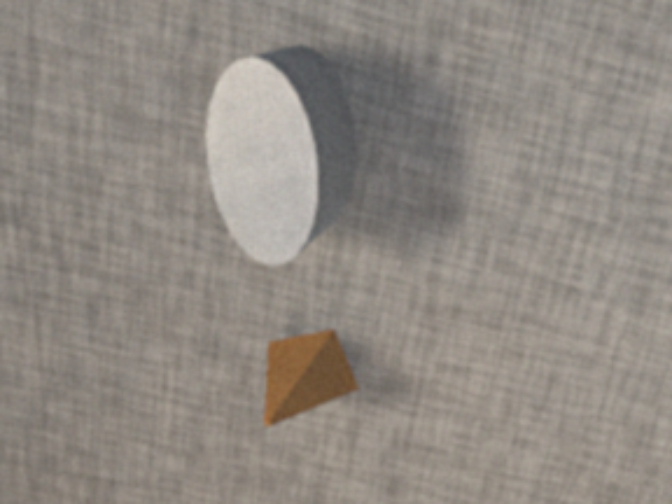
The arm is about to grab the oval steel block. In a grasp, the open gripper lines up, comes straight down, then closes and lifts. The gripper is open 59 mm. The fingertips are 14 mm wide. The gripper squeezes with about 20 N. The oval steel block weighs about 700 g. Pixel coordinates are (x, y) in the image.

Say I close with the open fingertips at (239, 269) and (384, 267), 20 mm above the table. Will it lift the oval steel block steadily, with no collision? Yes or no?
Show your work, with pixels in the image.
Way in: clear.
Between the pads: nothing. They close 2 mm to the side of it.
Answer: No
